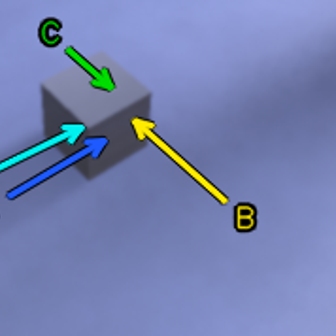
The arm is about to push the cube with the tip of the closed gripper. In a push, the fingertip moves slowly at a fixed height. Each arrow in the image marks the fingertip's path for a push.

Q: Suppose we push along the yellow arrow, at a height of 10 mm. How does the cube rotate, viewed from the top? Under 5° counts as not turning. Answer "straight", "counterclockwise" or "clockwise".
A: counterclockwise
